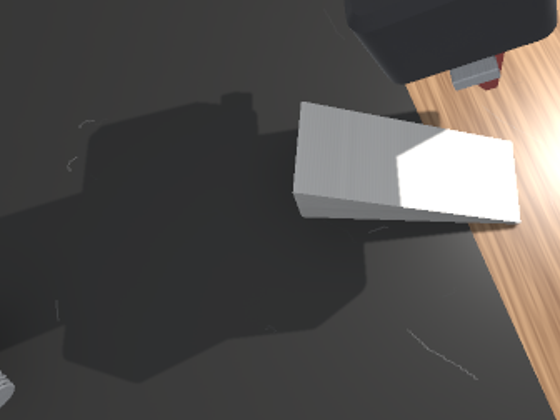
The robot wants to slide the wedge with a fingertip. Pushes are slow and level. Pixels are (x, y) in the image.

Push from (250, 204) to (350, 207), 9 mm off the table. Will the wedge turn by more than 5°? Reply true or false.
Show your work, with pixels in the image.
In the image, it goes mostly right.
The center of mass is at (381, 168). Projected to the push's height, it's at (380, 172).
The push's line passes below the center of mass.
Pushing right, below the center of mass, turns it counterclockwise.
Answer: true
